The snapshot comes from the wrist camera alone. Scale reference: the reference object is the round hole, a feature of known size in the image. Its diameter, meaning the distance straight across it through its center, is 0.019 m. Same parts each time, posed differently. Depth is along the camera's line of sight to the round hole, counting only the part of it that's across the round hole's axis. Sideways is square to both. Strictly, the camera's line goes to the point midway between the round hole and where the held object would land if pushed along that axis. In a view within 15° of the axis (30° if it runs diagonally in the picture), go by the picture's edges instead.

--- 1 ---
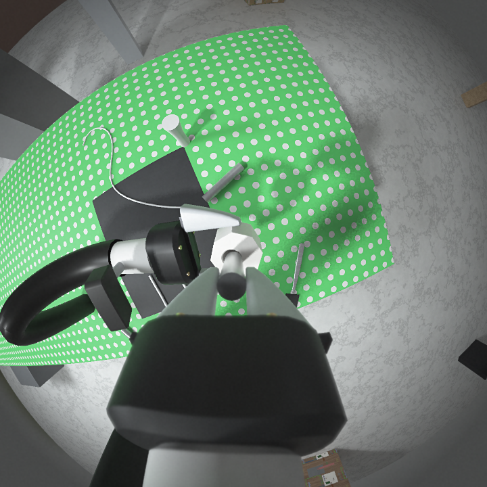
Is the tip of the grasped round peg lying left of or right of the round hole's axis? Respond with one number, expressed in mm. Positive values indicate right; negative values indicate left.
+2.4
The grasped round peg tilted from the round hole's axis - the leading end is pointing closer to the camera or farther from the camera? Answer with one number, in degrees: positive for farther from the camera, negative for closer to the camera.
+19.7
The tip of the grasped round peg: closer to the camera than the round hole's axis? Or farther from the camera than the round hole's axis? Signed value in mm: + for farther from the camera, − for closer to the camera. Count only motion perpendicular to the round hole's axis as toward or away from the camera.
+0.4
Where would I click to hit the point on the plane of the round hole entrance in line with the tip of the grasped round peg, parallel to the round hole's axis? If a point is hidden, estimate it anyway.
[233, 258]

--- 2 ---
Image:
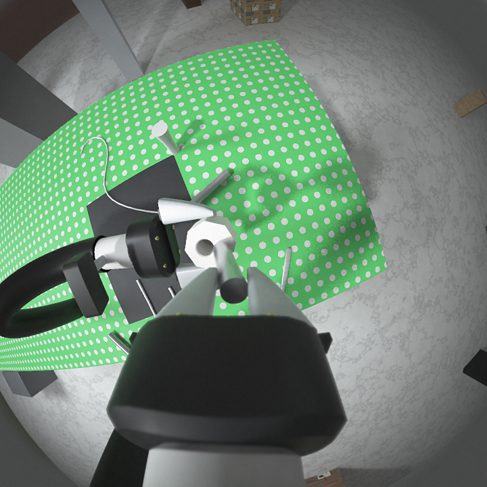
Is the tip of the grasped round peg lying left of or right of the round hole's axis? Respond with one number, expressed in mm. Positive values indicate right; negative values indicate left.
+16.4
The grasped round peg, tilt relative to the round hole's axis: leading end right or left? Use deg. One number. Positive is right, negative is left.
-7.1
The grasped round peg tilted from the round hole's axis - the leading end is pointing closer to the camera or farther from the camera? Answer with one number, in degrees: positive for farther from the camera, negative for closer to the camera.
+8.3
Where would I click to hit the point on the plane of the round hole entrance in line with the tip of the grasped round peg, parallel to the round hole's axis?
[221, 248]

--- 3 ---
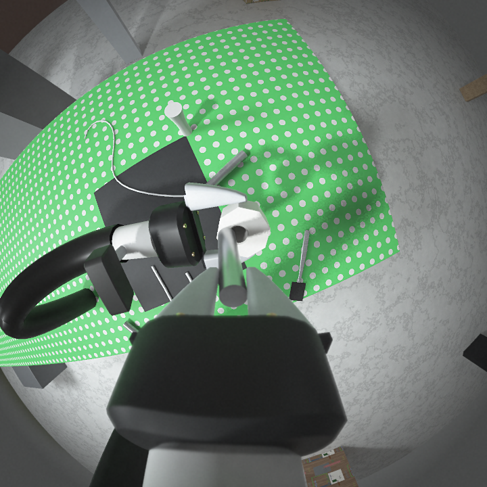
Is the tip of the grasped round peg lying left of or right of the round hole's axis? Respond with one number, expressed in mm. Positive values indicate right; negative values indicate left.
-11.8
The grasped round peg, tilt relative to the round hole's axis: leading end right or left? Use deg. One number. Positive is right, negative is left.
-5.5
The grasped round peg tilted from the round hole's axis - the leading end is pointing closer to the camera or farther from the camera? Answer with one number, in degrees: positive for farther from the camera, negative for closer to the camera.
+0.7
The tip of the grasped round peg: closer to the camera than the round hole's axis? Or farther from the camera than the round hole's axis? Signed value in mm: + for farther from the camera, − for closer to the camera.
+1.4
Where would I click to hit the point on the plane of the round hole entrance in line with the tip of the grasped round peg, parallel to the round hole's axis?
[226, 235]

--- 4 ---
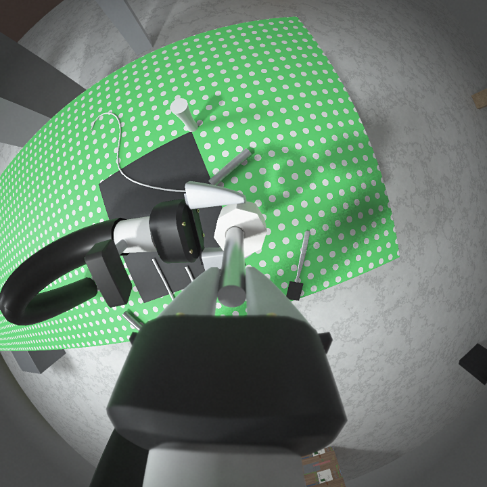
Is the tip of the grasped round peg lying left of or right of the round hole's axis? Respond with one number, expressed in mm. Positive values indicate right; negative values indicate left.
-0.3
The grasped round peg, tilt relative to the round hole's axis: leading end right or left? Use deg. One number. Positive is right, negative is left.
-1.9
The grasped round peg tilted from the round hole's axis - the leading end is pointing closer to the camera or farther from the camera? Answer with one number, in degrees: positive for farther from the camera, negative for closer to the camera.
+1.9
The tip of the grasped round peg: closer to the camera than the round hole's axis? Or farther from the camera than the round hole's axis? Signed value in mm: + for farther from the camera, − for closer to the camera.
-2.2
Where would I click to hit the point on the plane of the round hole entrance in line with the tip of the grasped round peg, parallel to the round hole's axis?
[235, 233]
